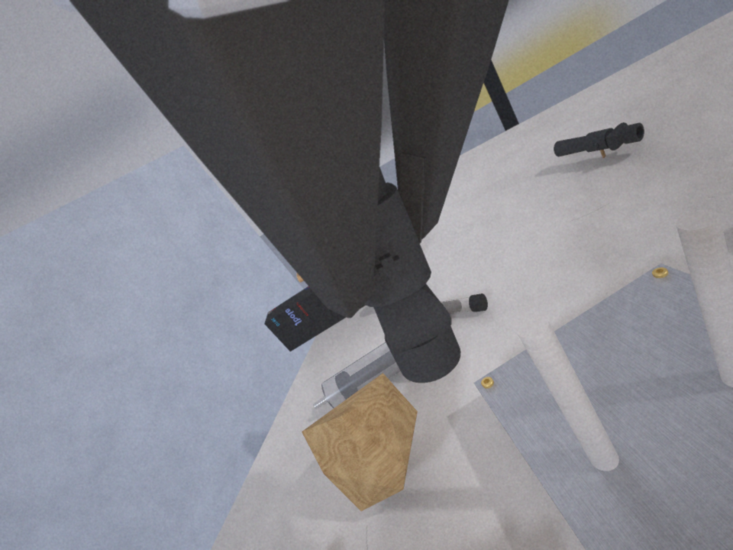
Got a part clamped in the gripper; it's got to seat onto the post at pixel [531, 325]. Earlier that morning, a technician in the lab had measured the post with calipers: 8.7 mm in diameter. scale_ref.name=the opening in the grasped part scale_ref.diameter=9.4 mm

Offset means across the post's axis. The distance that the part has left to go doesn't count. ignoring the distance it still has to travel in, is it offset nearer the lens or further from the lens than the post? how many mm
nearer the lens, 16.1 mm
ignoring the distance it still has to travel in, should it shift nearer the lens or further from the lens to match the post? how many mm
further from the lens, 16.1 mm
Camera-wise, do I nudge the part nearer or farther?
farther
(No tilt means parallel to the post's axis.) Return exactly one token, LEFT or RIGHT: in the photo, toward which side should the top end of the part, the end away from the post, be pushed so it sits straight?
LEFT
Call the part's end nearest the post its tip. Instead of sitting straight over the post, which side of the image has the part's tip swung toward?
Left
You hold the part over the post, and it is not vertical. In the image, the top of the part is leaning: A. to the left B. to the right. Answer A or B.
B
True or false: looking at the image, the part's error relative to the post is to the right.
False
